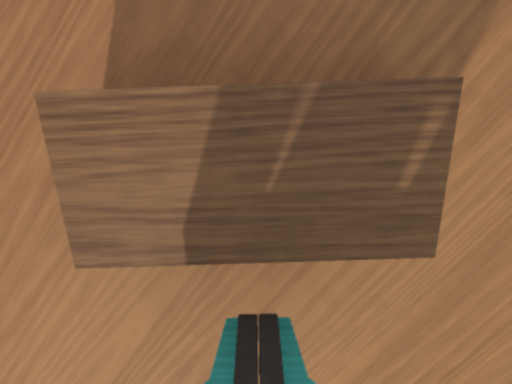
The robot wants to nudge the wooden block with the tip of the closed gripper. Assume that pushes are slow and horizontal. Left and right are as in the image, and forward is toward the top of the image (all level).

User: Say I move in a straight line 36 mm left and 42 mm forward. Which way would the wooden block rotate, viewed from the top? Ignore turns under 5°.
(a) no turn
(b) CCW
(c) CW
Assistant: c
